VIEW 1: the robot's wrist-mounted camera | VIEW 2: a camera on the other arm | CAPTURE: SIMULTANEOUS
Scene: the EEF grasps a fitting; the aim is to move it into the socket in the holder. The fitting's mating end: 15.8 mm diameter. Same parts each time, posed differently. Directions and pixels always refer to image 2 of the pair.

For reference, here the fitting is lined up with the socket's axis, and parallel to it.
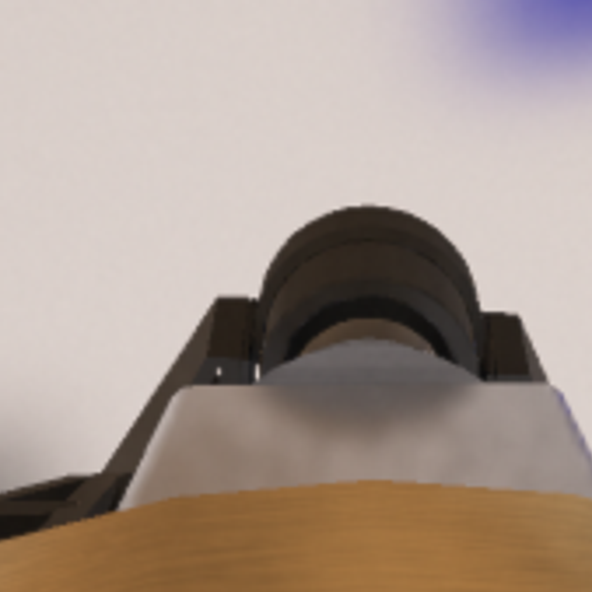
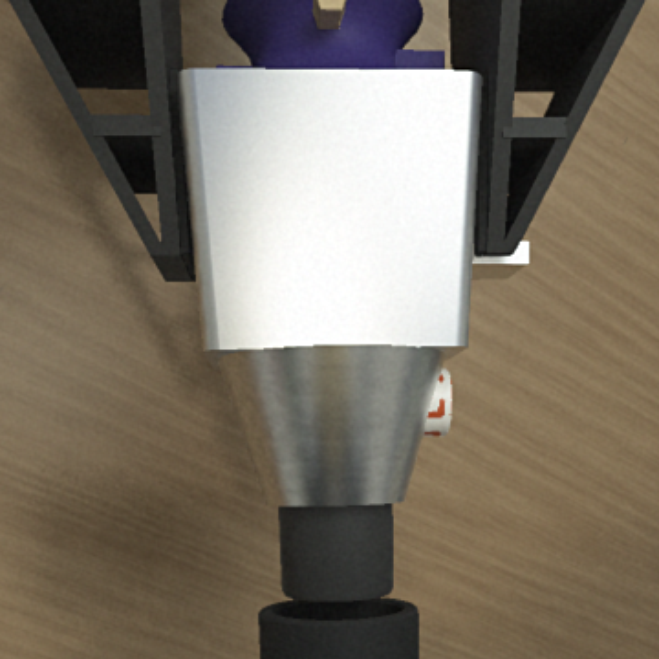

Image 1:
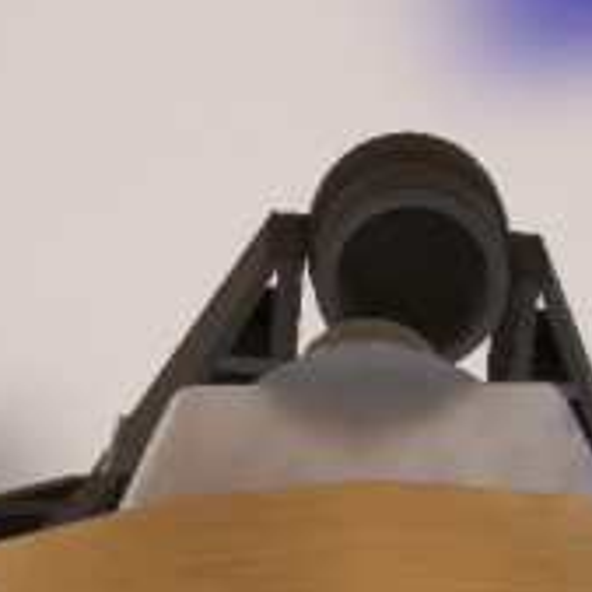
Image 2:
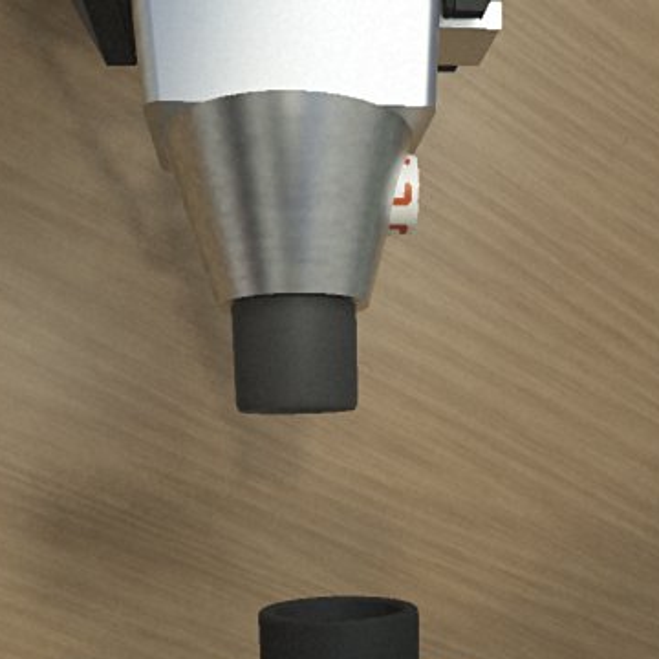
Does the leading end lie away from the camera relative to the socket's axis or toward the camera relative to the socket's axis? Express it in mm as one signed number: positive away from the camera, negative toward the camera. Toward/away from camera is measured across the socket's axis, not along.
-4.0
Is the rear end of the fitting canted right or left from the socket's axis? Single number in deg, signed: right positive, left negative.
0

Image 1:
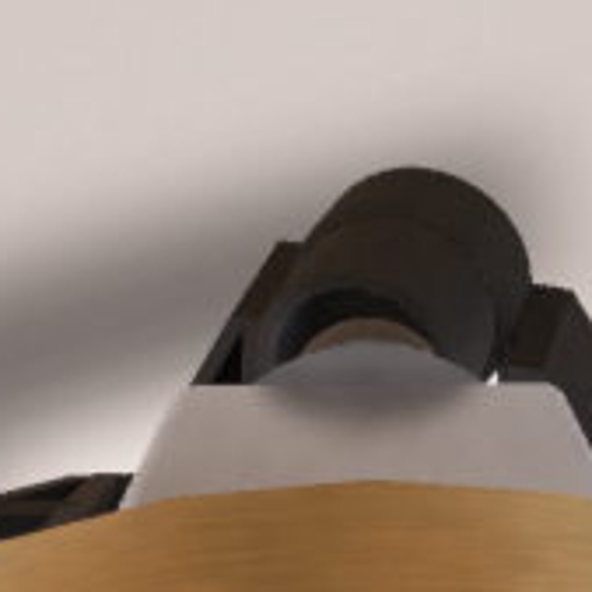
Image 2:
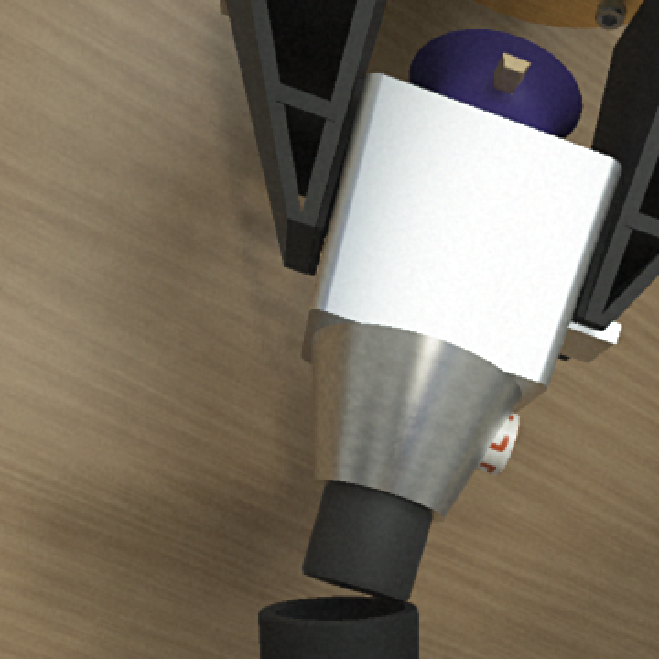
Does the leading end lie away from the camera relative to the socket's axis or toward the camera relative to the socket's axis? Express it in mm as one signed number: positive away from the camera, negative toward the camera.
-0.3
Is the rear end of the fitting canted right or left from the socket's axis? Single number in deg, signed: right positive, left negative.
17
